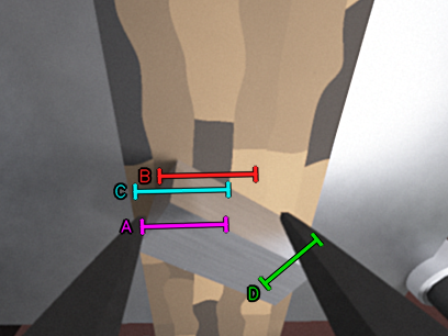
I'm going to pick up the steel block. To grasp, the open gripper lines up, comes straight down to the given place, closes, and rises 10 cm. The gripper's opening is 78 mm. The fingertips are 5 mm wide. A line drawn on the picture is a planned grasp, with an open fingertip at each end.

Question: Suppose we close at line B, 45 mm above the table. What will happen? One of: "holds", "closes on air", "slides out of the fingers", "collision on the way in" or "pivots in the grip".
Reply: slides out of the fingers
